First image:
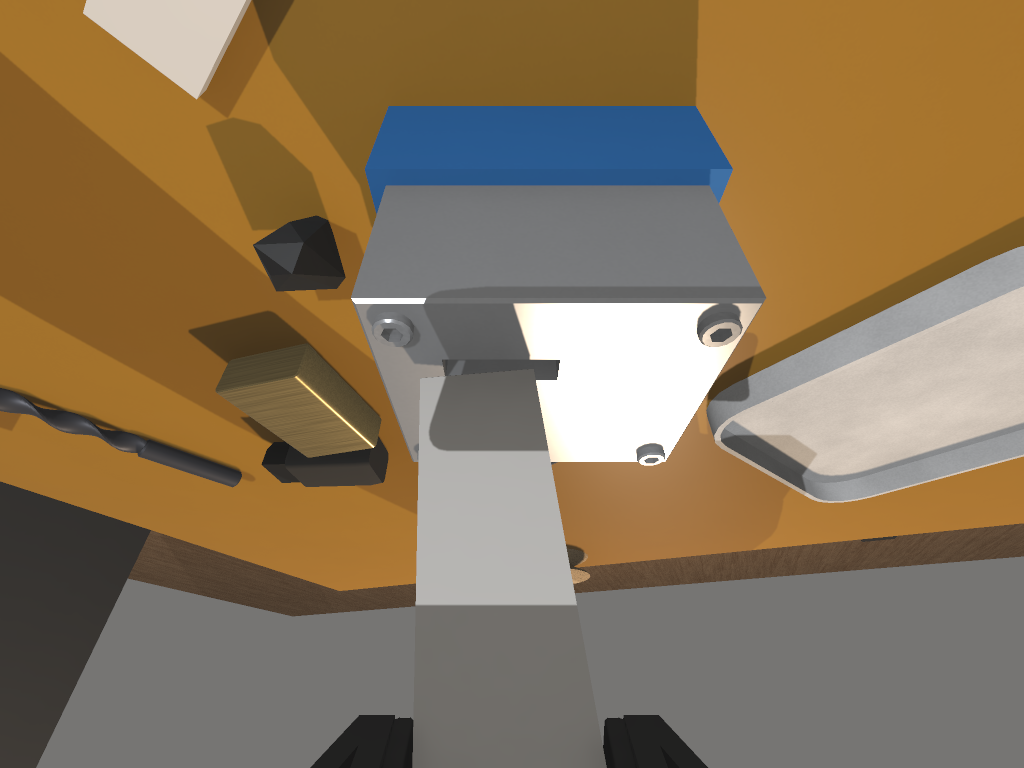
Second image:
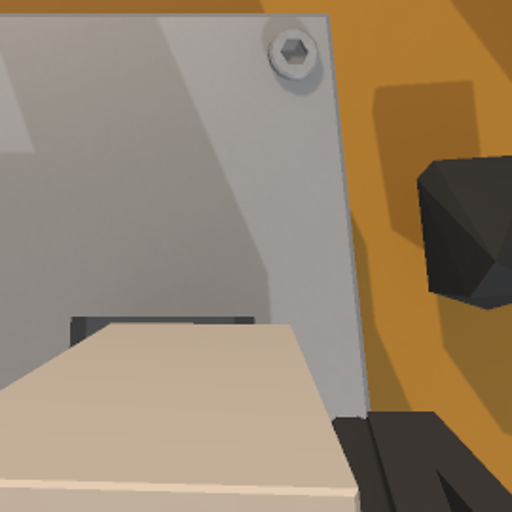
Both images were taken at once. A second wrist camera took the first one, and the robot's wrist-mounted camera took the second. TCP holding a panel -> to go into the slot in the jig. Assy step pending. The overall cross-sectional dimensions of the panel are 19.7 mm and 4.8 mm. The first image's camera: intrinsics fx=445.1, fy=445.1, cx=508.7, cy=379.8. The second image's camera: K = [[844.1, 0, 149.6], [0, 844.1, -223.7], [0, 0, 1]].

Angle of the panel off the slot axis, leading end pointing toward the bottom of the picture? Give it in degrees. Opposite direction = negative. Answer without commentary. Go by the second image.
-1.0

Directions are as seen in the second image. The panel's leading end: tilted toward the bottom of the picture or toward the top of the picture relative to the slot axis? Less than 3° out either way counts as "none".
none

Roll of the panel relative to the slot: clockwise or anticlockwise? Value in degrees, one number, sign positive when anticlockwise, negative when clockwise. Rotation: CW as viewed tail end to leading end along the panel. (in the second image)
0.0

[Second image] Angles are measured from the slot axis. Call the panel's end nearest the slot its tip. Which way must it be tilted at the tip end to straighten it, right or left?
left

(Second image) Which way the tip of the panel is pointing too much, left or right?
It points too much to the right.

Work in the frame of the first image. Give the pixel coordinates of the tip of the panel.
(478, 381)

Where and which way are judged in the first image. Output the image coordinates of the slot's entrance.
(501, 370)

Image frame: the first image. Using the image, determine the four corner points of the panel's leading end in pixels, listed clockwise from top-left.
(420, 377), (533, 367), (532, 384), (424, 394)

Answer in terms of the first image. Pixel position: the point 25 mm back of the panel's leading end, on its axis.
(489, 518)

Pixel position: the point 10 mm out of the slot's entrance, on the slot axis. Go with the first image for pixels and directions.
(500, 416)

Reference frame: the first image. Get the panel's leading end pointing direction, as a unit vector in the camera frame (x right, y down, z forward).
[-0.11, -0.78, 0.61]

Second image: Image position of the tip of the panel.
(200, 350)

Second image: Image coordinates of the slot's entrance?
(162, 348)

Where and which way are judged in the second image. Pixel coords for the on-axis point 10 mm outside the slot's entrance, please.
(164, 358)

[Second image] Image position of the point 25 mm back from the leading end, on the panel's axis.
(184, 385)

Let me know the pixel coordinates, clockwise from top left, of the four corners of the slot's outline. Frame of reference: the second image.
(70, 317), (254, 317), (257, 381), (68, 381)

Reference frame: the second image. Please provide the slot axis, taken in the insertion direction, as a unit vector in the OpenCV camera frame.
[0.00, 0.49, 0.87]

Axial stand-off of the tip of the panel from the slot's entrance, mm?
2.5 mm

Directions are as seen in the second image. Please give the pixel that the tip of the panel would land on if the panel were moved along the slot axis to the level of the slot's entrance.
(199, 347)

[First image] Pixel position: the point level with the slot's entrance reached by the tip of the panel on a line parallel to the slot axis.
(478, 370)
